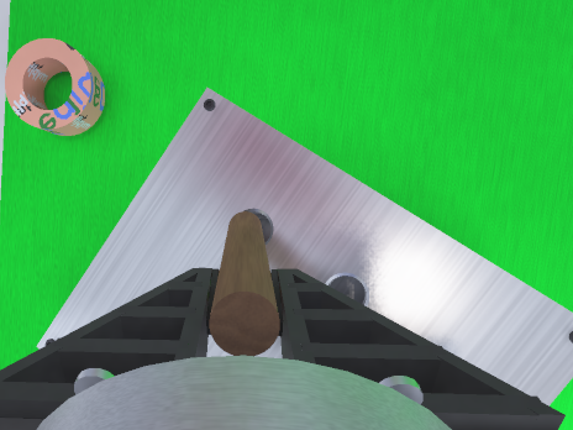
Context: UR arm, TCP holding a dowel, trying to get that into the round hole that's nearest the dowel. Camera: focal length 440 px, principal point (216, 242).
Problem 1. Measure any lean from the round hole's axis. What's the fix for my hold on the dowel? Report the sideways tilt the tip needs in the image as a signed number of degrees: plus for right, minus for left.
13°
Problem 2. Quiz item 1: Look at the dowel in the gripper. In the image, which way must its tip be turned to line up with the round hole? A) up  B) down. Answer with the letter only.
B
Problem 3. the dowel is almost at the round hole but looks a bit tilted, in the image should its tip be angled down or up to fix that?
its tip should be angled down.
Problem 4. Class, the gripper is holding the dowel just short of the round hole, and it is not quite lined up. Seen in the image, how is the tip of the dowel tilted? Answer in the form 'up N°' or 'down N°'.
up 17°
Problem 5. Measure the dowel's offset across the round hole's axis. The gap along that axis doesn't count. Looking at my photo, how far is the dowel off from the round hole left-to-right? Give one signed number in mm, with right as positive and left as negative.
-2.3 mm
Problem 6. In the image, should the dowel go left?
No
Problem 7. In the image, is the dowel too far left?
Yes
